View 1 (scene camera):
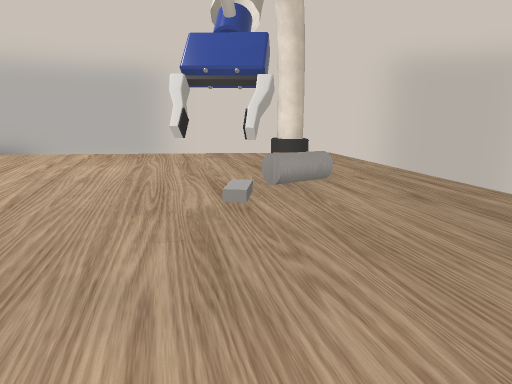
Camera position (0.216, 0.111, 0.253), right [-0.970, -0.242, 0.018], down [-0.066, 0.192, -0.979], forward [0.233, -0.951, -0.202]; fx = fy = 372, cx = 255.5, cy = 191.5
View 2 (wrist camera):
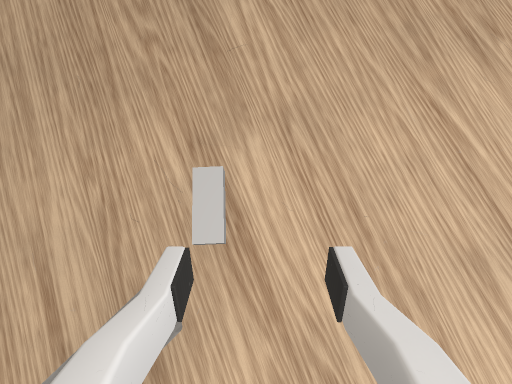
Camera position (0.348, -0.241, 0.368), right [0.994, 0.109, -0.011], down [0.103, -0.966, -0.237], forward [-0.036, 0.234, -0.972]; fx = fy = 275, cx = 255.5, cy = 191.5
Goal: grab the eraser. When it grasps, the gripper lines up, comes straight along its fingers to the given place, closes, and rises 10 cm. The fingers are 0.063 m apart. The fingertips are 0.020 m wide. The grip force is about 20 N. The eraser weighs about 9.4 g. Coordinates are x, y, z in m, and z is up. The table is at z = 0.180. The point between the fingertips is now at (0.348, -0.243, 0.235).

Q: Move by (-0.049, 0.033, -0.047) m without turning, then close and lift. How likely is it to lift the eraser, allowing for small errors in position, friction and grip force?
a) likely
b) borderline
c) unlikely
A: a

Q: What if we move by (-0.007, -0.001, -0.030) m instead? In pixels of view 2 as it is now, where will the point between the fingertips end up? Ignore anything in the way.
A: (246, 262)

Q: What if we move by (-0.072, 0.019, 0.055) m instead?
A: (27, 172)
